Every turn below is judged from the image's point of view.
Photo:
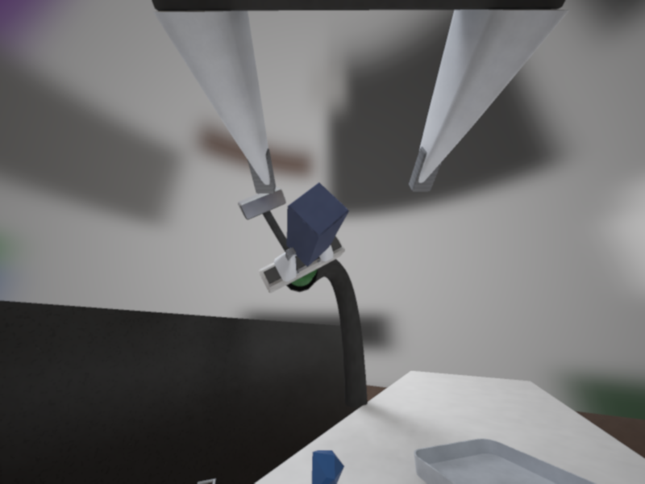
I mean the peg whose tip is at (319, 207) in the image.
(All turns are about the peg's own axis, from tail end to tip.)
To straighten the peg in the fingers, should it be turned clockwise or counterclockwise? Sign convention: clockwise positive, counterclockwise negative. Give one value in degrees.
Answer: 15
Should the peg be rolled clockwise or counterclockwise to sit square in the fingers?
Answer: clockwise
